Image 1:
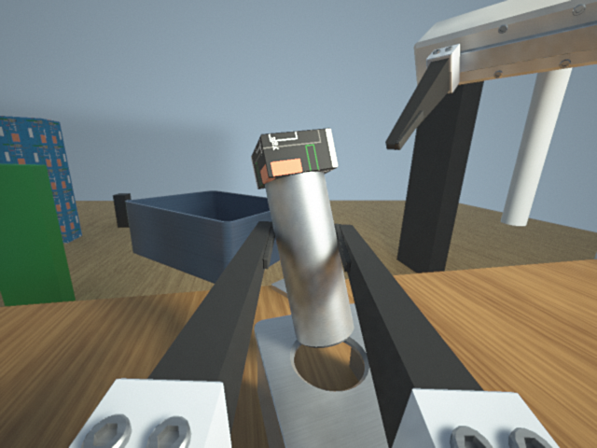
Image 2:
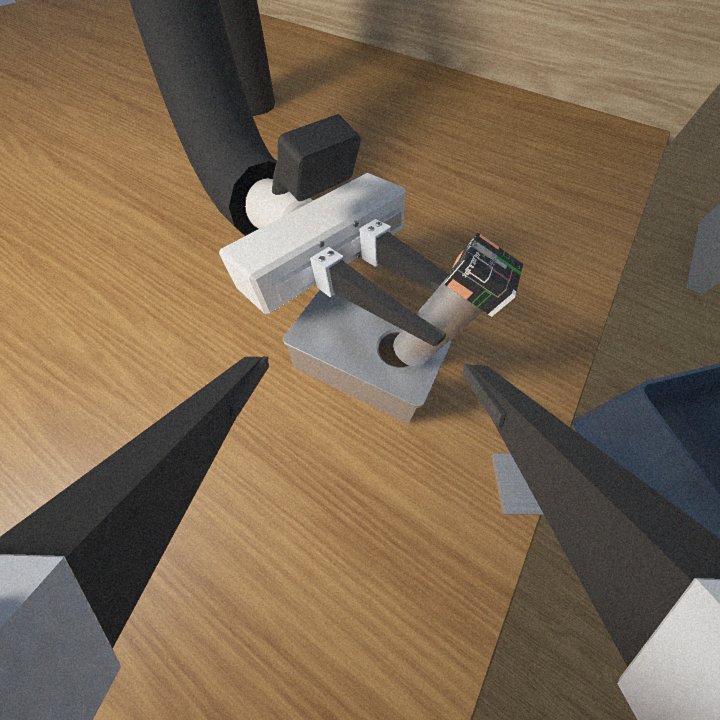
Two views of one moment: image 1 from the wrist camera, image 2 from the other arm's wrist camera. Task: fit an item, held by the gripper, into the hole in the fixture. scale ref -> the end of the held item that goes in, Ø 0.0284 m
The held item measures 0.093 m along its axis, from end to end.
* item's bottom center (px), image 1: [325, 333]
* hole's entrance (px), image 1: [328, 356]
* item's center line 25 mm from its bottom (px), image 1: [315, 283]
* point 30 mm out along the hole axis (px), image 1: [333, 297]
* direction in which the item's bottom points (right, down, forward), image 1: [0.20, 0.98, 0.04]
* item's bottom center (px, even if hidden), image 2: [409, 350]
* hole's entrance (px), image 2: [399, 347]
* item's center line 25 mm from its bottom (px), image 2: [426, 333]
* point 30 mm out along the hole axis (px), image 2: [405, 325]
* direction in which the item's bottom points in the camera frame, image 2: [-0.34, 0.46, 0.82]
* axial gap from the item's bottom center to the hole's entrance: 5 mm
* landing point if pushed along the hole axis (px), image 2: [408, 354]
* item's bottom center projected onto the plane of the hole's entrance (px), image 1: [324, 342]

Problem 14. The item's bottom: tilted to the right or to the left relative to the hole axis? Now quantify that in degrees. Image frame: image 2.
17.5 deg left

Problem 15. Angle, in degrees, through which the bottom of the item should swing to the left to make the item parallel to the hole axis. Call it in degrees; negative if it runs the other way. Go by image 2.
-17.5

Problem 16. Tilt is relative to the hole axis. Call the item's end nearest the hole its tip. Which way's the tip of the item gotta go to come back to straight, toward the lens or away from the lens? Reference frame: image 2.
Away

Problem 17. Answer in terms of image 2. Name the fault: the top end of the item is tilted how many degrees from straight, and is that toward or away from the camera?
6.1 degrees away from the camera

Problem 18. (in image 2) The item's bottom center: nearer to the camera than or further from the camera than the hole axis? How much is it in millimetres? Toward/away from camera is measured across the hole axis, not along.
3 mm nearer

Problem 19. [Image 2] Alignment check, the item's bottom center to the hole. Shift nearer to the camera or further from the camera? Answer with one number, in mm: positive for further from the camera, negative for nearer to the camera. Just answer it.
3

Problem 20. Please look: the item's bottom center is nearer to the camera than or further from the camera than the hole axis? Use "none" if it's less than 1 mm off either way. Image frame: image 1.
further

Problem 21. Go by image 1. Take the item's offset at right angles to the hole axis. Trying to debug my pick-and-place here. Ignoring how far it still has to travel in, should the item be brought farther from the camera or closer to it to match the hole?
Closer
